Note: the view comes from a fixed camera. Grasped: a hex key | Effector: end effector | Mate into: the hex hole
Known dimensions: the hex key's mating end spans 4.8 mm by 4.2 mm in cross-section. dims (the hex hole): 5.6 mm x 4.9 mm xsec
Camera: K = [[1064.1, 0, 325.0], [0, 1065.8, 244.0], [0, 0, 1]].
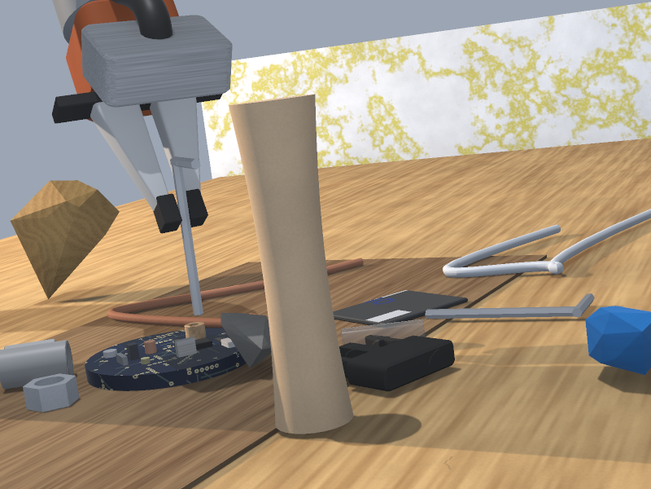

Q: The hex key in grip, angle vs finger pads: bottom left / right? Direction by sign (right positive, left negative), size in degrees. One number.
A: -0.3
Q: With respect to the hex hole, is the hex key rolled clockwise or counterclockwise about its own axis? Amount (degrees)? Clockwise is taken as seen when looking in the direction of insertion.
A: Can't tell exactly from this view: somewhere between 7.0° clockwise and 40.0° counterclockwise. A closer look or another angle would help.
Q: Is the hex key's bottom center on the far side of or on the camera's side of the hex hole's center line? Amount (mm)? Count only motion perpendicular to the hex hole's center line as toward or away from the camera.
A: Hard to tell from this view: probably between 4.0 mm to the camera's side and 6.0 mm to the far side. I'd look again from closer, or from another side.
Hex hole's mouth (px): (194, 324)
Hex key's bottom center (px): (198, 314)
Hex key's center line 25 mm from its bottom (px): (191, 263)
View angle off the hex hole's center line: 77.8°
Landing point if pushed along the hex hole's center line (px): (199, 323)
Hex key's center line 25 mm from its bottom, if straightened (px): (191, 263)
